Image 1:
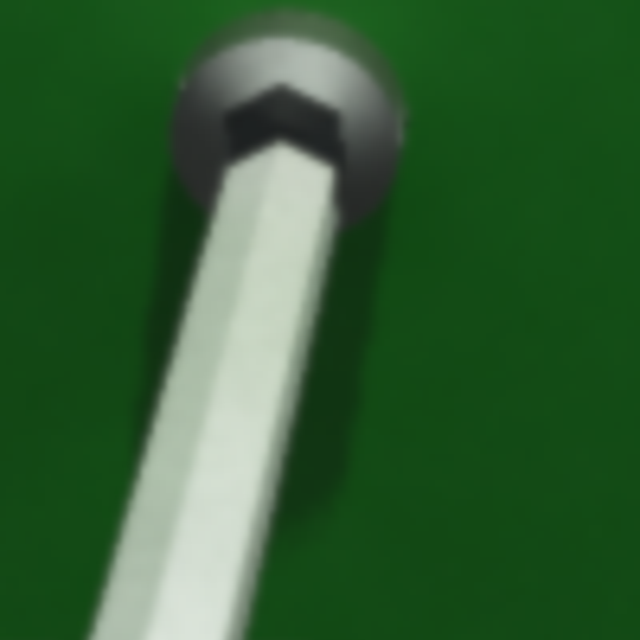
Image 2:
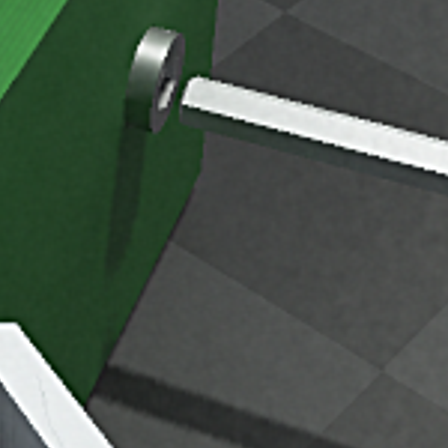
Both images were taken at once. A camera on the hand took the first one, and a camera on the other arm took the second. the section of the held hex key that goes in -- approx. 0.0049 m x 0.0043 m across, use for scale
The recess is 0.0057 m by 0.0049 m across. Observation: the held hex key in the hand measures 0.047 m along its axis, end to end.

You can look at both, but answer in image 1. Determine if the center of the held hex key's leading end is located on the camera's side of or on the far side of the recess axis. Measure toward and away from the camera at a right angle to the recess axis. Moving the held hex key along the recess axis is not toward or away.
far side
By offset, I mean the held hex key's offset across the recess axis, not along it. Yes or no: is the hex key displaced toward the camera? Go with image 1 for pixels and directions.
No
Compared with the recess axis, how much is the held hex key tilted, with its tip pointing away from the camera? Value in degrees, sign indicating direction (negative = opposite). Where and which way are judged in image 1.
1
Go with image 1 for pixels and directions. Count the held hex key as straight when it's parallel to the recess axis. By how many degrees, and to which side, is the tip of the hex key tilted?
2° to the right
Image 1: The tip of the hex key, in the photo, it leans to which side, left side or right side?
right
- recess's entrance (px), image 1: [285, 142]
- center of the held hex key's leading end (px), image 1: [283, 192]
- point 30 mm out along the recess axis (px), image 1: [205, 566]
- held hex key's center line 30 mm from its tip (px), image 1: [175, 612]
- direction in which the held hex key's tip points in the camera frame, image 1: [0.03, -0.47, 0.88]
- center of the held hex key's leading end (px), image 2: [186, 99]
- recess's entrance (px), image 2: [168, 83]
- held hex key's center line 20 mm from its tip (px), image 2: [396, 155]
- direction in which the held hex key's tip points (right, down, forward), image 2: [-0.92, -0.25, 0.31]
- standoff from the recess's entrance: 2 mm
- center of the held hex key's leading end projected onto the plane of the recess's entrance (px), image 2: [167, 94]
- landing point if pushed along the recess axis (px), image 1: [287, 170]
